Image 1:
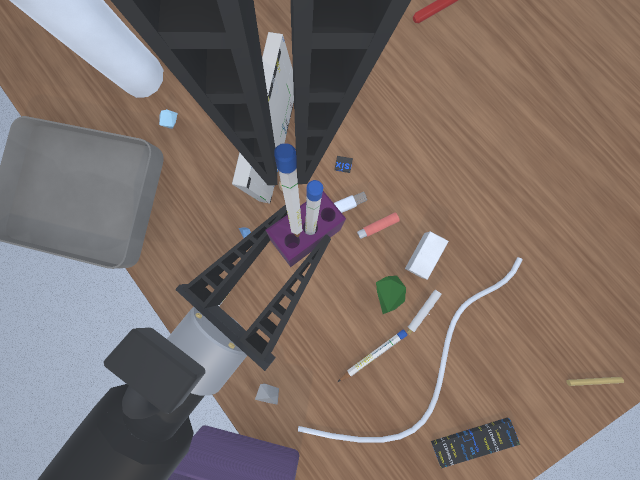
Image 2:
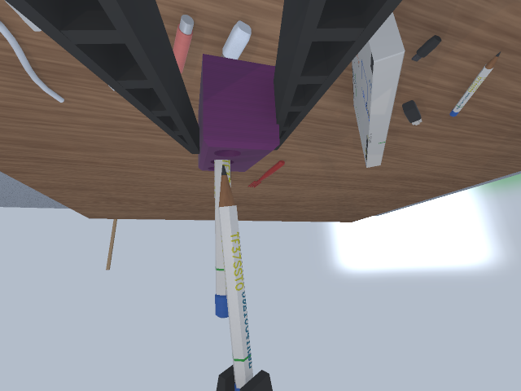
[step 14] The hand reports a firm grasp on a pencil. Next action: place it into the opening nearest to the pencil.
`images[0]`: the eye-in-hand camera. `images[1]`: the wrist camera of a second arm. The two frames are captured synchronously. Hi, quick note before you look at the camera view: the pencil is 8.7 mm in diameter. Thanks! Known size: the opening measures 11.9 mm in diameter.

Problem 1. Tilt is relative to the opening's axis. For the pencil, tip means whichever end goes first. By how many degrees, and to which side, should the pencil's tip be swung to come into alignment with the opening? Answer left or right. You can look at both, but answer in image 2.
5 degrees, right

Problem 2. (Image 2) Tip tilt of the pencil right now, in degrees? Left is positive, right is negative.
+5°

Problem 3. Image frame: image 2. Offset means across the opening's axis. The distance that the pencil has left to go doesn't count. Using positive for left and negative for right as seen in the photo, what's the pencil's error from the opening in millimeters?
+2.0 mm

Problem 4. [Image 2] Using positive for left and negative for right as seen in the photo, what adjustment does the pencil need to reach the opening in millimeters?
-2.0 mm

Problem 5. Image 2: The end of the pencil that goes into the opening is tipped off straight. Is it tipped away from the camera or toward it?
toward

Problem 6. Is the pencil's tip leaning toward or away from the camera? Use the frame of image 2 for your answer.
It's leaning toward the camera.

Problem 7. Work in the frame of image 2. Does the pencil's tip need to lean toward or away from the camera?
It needs to lean away from the camera.

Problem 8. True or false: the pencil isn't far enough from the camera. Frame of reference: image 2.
False
